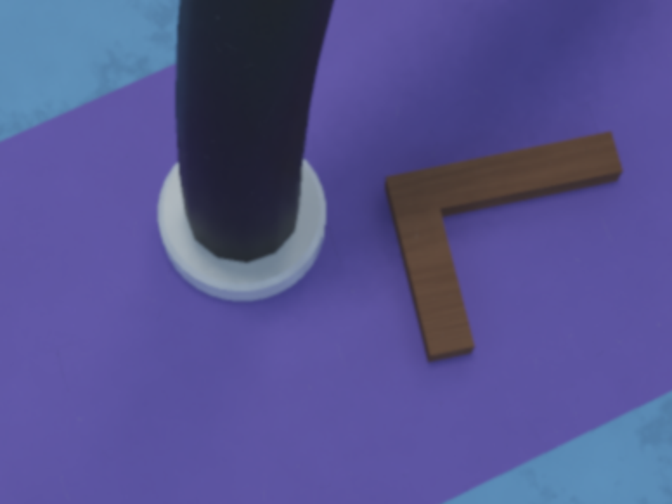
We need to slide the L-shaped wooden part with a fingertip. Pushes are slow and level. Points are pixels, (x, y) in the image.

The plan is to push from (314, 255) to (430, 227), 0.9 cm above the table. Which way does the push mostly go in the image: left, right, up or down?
right

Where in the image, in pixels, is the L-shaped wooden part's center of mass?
(476, 219)

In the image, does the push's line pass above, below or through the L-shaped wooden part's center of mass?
Through it

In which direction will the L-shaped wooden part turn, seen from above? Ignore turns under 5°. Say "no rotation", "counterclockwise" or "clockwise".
no rotation
